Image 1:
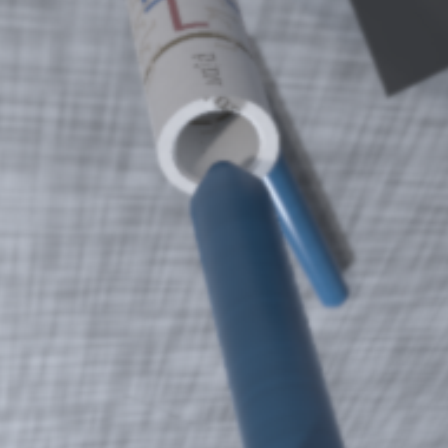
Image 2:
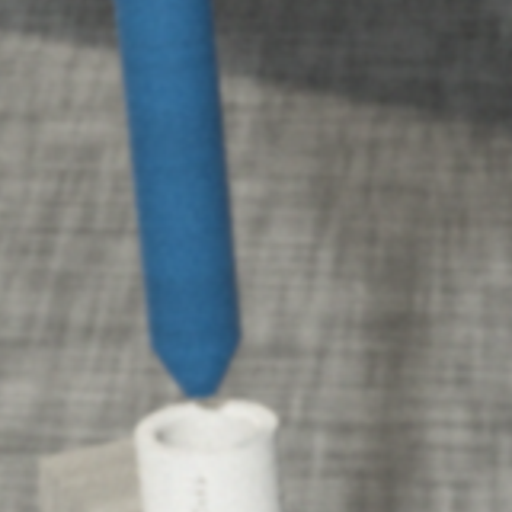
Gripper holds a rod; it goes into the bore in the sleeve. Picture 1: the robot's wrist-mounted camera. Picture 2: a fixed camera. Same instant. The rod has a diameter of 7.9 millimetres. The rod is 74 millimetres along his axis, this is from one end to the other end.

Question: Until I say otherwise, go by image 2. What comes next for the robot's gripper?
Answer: It's lined up and straight, so slide it straight in.
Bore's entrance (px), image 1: (218, 149)
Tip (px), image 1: (222, 173)
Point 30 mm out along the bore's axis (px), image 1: (277, 380)
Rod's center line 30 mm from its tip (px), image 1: (284, 410)
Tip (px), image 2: (200, 392)
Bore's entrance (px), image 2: (205, 427)
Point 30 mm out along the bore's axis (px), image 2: (172, 83)
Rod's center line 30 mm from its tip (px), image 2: (167, 43)
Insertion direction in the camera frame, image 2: [0.10, 0.90, 0.42]
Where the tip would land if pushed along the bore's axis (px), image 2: (204, 428)
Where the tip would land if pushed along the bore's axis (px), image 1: (217, 151)

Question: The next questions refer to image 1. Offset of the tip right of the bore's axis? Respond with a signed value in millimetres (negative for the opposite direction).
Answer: -0.2
